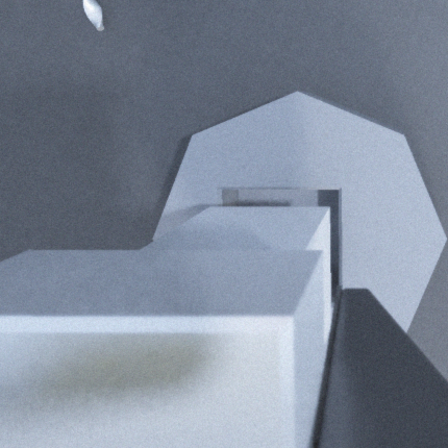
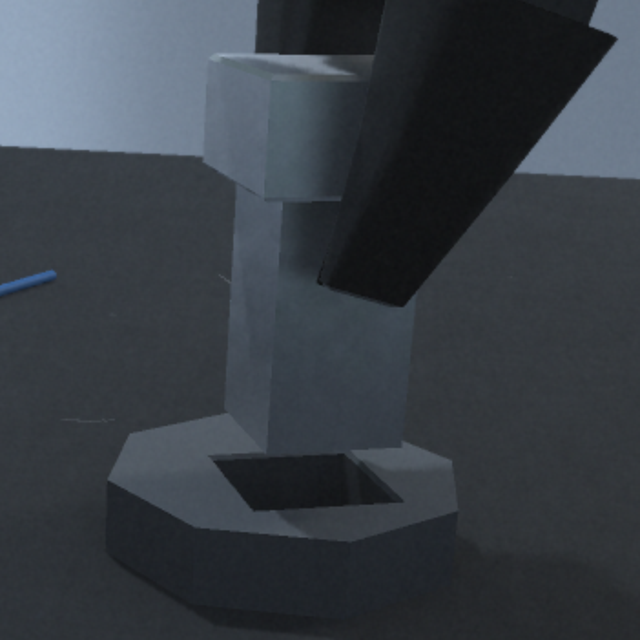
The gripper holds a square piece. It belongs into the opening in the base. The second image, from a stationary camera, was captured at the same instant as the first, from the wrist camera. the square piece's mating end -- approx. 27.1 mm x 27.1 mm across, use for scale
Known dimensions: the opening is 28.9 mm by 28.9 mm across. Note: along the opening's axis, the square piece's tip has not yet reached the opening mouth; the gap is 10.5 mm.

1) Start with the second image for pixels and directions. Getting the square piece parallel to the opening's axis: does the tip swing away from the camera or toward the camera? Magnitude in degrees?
0 degrees
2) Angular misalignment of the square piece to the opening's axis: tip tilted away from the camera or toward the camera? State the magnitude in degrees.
0 degrees
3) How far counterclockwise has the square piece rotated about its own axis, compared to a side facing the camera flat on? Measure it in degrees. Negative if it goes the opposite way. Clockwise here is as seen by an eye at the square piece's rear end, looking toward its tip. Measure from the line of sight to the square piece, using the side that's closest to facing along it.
21
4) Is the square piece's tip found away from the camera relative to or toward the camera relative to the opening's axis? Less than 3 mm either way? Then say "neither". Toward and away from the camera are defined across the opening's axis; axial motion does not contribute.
neither
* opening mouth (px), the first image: (280, 247)
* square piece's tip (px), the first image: (271, 265)
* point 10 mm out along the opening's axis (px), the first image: (270, 261)
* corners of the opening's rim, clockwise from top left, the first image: (220, 190), (338, 190), (339, 304), (223, 304)
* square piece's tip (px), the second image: (310, 427)
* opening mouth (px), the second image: (302, 477)
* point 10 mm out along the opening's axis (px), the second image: (306, 430)
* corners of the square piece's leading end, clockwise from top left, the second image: (224, 408), (349, 402), (401, 447), (266, 454)
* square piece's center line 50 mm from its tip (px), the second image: (328, 173)
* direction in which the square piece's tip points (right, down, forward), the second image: [-0.03, 0.95, 0.31]
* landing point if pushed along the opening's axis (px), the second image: (306, 477)
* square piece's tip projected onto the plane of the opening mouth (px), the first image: (281, 251)
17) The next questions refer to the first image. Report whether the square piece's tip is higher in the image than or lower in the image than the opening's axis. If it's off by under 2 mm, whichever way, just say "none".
none
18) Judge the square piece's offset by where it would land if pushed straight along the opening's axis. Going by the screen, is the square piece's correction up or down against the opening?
The correction is up on the screen.
